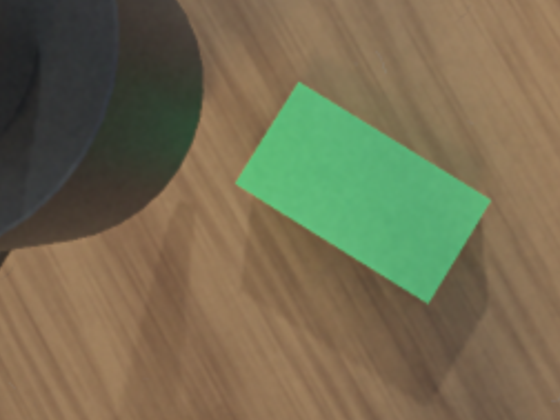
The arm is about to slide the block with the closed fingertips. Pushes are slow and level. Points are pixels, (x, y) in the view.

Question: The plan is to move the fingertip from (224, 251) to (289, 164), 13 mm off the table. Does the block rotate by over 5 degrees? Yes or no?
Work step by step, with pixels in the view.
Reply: In the view, it goes mostly up.
The center of mass is at (365, 191).
The push's line passes left of the center of mass.
Pushing up, left of the center of mass, turns it clockwise.
Answer: Yes
